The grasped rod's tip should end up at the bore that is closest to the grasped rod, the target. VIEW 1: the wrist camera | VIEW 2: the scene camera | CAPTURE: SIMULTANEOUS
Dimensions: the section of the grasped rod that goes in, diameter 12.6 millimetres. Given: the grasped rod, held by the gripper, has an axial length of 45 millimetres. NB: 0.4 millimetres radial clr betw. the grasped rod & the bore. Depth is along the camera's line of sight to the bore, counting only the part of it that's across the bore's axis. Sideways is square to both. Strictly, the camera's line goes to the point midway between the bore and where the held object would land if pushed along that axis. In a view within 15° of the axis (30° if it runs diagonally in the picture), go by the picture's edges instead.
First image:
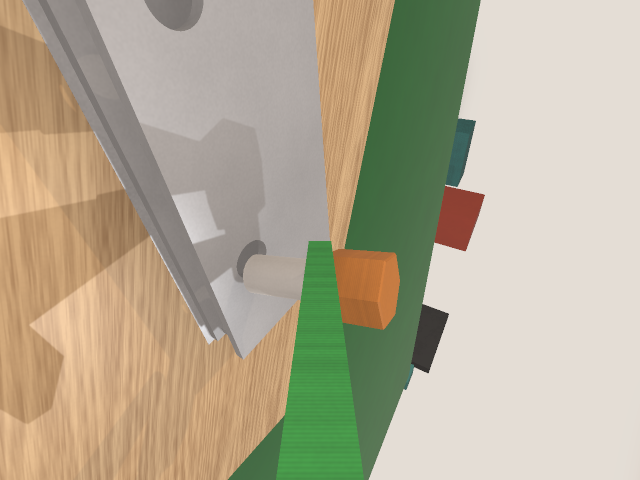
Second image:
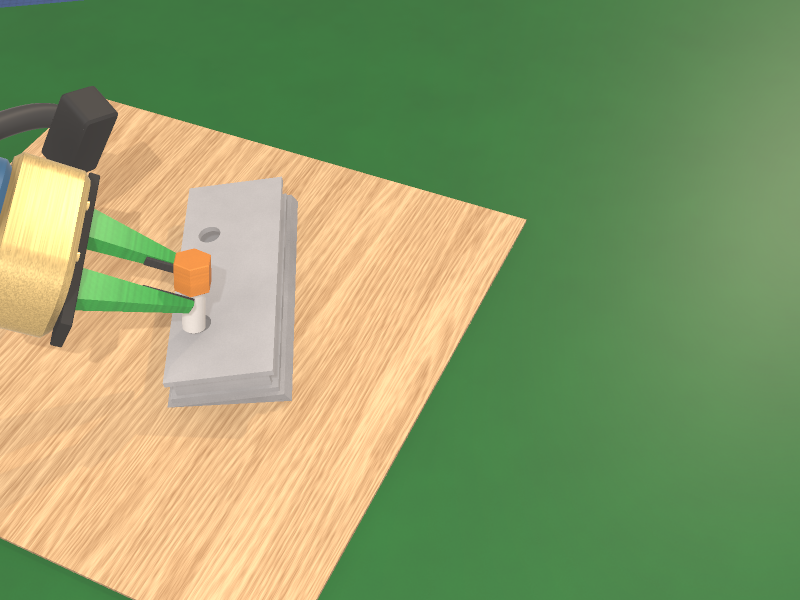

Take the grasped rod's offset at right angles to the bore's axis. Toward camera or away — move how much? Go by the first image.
2 mm toward the camera.

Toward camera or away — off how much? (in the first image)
2 mm away from the camera.

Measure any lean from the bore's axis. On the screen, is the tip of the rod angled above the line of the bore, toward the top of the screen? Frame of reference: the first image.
No

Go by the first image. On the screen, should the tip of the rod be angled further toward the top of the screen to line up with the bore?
Yes
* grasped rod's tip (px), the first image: (254, 273)
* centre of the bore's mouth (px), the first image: (252, 259)
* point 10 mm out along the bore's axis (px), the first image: (275, 271)
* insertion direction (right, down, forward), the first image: [-0.81, -0.34, 0.47]
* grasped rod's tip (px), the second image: (194, 327)
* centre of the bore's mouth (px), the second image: (199, 323)
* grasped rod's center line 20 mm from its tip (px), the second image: (193, 297)
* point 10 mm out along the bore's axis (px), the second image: (194, 311)
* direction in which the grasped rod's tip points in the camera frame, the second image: [-0.10, 0.81, 0.58]
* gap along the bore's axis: 2 mm
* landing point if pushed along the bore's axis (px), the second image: (194, 329)
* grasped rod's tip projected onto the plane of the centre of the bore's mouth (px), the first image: (250, 271)
